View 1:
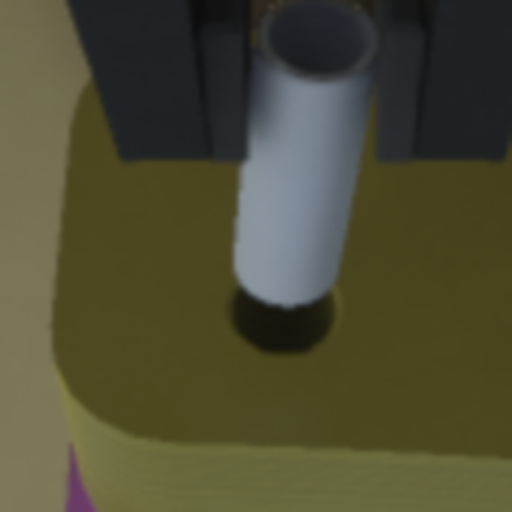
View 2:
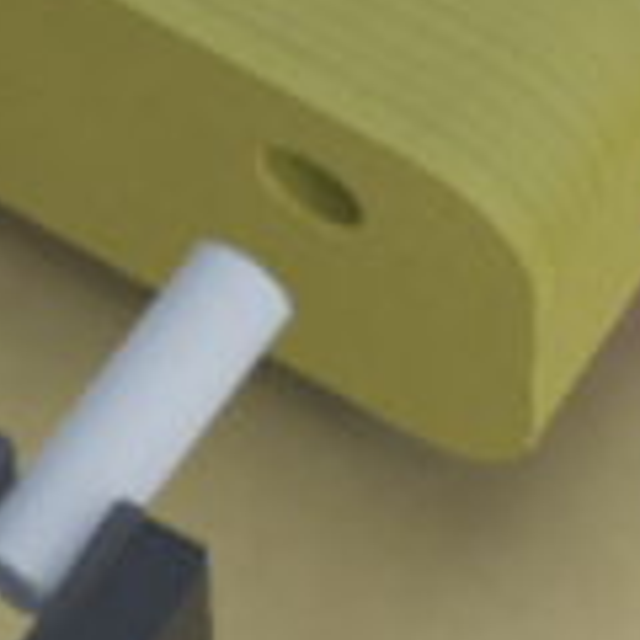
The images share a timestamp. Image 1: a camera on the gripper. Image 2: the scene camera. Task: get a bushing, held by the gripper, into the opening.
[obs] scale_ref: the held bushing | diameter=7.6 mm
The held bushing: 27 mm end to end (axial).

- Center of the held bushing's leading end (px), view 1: [286, 261]
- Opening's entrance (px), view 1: [284, 306]
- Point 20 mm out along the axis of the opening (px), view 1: [291, 171]
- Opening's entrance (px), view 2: [309, 191]
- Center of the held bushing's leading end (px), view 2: [243, 281]
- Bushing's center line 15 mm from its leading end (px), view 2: [113, 450]
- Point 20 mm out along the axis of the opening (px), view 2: [150, 415]
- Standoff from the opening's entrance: 8 mm
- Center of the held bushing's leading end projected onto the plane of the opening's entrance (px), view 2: [310, 186]
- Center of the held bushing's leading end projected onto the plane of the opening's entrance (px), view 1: [283, 314]

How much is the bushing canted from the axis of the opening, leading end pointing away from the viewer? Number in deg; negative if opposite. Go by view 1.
-2

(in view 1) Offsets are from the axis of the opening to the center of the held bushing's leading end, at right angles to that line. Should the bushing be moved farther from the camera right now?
Yes

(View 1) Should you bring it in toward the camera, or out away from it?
Out away from it
